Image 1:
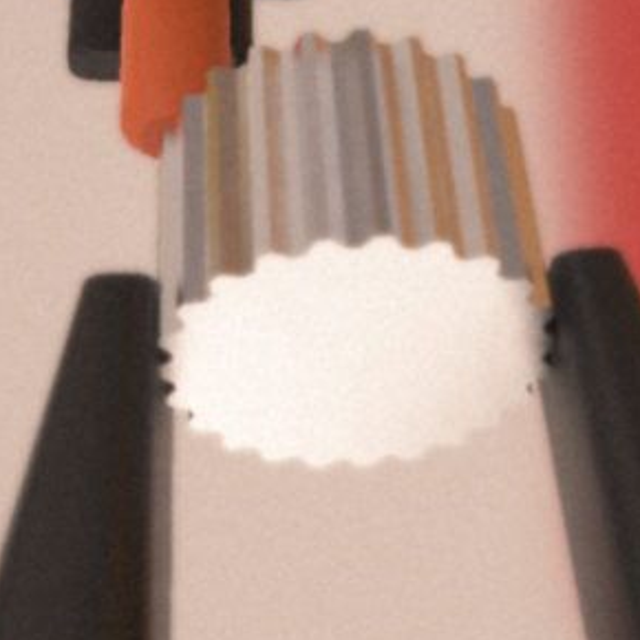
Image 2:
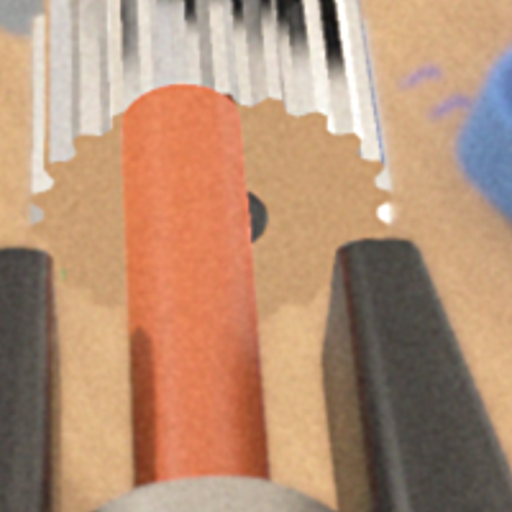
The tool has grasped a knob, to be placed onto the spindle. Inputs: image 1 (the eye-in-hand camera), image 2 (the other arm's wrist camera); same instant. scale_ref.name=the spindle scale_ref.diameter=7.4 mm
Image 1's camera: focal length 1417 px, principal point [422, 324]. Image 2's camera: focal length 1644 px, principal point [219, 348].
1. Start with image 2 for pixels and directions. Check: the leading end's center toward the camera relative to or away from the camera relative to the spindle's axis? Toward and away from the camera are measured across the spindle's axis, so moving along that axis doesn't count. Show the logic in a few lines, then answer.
Image 2: leading end at [211, 221], spindle at [180, 109]
Image 1: leading end at [342, 164], spindle at [175, 140]
Let g be the gap along the axis, d the offset away from image 2's camera, and s the offset to the right in image 2
s ≈ 1.6 mm
In image 2 it looks -7.5 mm out along the axis: 0.73 g - 0.68 d + 0.01 s = -7.5
In image 1 it looks 11.1 mm across the axis (right is positive): 1.0 d - 0.02 s = 11.1
Solving: g = 0.1 mm, d = 11.1 mm
So: away
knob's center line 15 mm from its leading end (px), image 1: [358, 345]
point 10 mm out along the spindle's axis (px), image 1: [175, 259]
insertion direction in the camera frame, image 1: [-0.10, -0.81, 0.58]
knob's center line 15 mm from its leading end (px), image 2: [200, 61]
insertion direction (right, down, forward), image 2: [0.06, 0.82, -0.57]
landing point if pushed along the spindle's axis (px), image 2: [211, 222]
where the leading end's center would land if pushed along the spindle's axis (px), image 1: [342, 163]
